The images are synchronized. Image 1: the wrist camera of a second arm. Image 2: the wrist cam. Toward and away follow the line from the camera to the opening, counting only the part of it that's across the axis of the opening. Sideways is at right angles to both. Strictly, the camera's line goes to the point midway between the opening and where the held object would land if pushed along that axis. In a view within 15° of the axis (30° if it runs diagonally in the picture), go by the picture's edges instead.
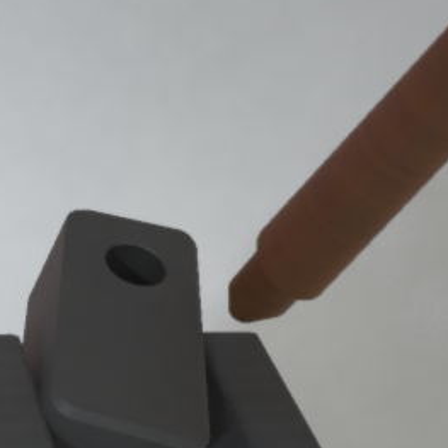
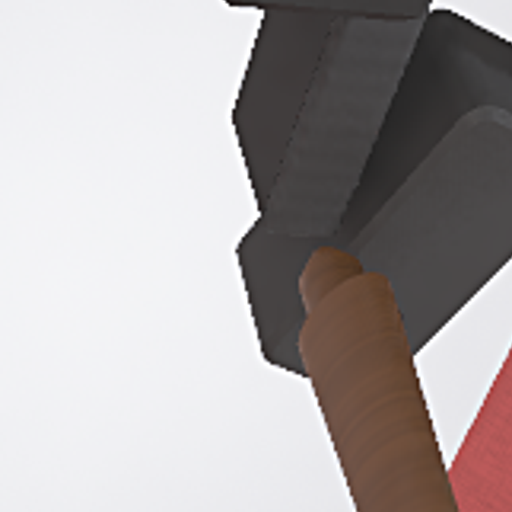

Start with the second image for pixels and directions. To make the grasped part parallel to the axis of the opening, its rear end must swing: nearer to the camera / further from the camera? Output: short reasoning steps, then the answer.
If it were straight, the grasped part would be seen about 41° from end-on
It's seen about 38° from end-on
Its rear end leans 41 - 38 = 3° nearer to the camera, so its tip points further from the camera
Final answer: further

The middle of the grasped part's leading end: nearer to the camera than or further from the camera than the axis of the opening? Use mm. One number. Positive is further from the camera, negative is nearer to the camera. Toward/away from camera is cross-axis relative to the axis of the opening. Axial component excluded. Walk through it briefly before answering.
The second image: tip at [324, 257], opening at [365, 325]
The first image: tip at [241, 313], opening at [135, 263]
Let g be the gap along the axis, d the offset away from the second image's camera, and s the offset to the right in the second image
s ≈ -1.5 mm
In the second image it looks -6.8 mm out along the axis: 0.69 g + 0.72 d + 0.01 s = -6.8
In the first image it looks 10.7 mm across the axis (right is positive): -0.95 d - 0.3 s = 10.7
Solving: g = 1.4 mm, d = -10.8 mm
Final answer: -10.8
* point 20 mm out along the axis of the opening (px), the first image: [226, 115]
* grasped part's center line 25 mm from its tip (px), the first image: [422, 119]
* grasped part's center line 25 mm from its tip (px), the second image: [388, 454]
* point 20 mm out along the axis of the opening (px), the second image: [417, 482]
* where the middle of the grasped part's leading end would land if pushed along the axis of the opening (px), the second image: [320, 247]
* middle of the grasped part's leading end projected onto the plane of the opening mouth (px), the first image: [233, 322]
